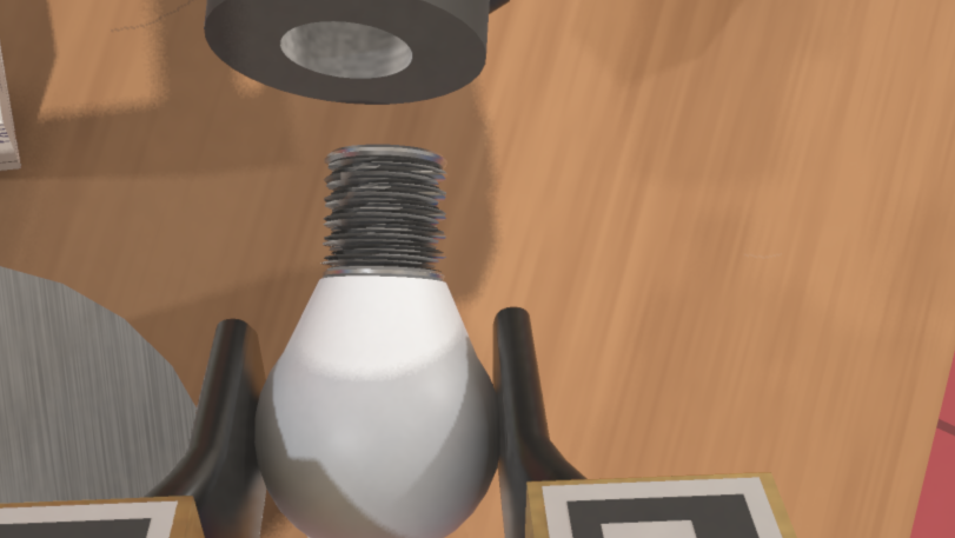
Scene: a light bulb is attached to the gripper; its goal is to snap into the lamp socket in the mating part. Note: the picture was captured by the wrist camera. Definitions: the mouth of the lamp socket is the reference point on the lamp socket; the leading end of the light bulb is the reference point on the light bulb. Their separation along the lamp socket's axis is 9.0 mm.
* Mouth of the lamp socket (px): [346, 51]
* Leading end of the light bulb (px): [386, 156]
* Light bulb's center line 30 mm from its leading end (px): [377, 472]
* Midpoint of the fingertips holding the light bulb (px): [378, 369]
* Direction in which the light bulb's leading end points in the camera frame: [0.03, -1.00, 0.05]
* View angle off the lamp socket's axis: 66°
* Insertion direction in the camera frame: [0.06, -0.98, 0.17]
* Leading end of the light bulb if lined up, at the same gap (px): [339, 143]
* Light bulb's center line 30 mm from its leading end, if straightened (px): [363, 474]
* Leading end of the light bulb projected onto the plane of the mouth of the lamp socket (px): [393, 67]
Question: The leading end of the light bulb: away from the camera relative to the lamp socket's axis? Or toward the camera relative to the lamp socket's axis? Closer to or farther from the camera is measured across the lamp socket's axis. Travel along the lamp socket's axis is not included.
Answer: Away
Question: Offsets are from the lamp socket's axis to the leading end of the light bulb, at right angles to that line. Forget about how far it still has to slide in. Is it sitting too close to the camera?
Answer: No
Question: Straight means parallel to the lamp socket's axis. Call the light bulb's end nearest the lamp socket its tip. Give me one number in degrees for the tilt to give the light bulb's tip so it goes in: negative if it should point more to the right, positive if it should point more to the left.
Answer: -3°
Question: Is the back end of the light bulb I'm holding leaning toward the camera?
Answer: No.
